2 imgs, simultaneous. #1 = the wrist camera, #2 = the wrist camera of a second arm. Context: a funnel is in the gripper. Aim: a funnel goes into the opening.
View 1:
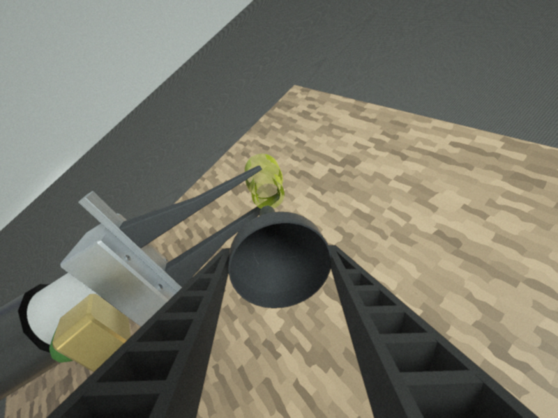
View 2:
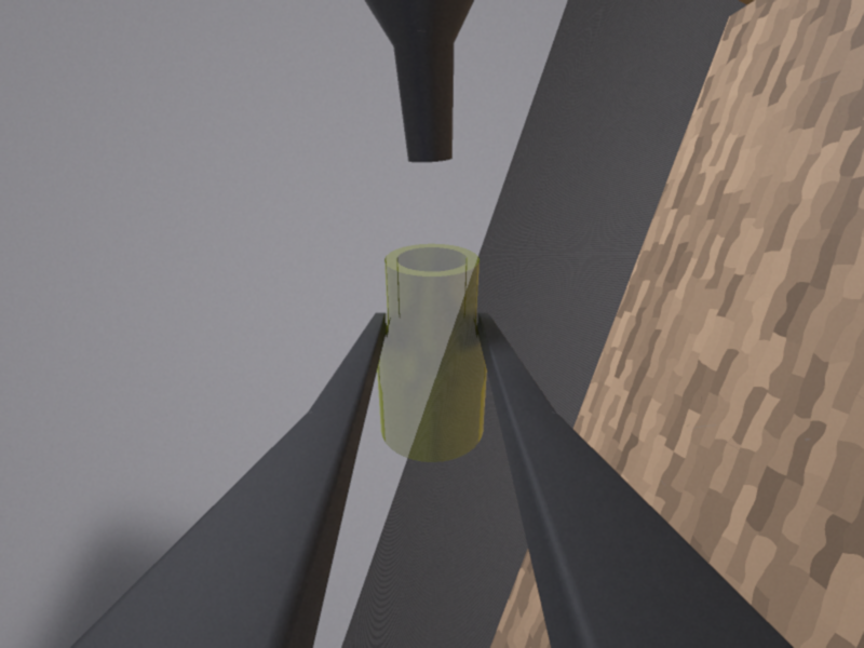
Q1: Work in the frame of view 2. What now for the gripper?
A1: Swing the funnel's tail end 3° right and 2° to the near side, pivoting on its leading end. Shift the funnel 3.5 mm to the far side. Then guide it straight in.
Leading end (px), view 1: (267, 212)
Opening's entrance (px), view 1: (268, 195)
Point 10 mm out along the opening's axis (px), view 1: (269, 200)
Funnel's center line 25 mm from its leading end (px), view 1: (271, 230)
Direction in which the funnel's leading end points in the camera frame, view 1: [-0.14, -0.39, 0.91]
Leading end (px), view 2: (430, 159)
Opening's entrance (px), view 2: (431, 258)
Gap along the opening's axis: 25.3 mm
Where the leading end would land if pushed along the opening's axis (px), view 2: (430, 263)
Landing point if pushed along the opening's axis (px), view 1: (263, 196)
